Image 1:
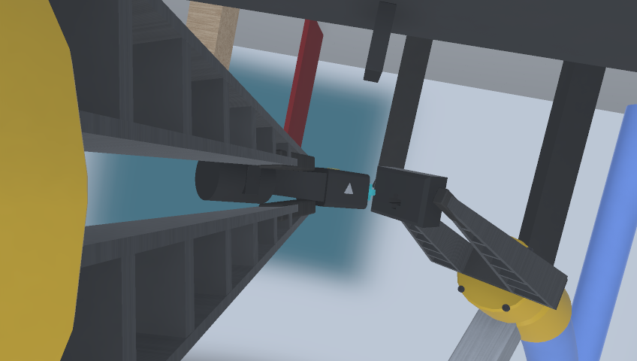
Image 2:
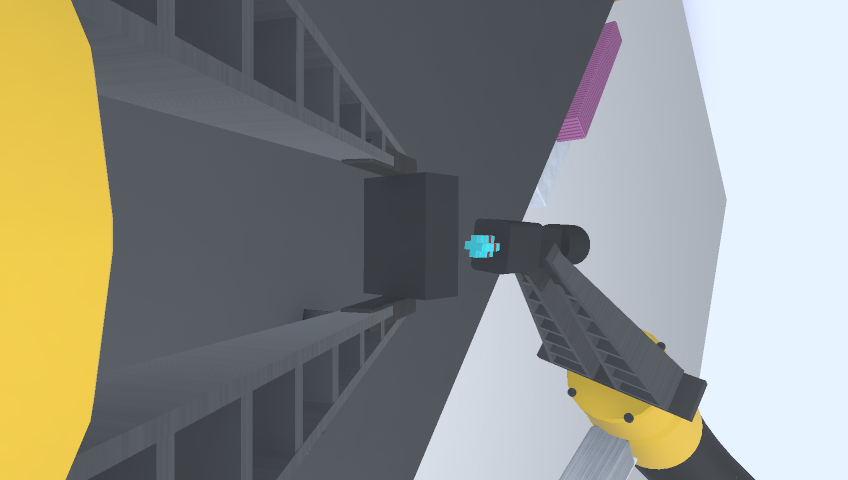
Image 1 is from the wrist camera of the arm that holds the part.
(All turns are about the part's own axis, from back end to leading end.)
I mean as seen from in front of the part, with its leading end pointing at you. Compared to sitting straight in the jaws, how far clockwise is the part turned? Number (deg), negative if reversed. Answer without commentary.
-5
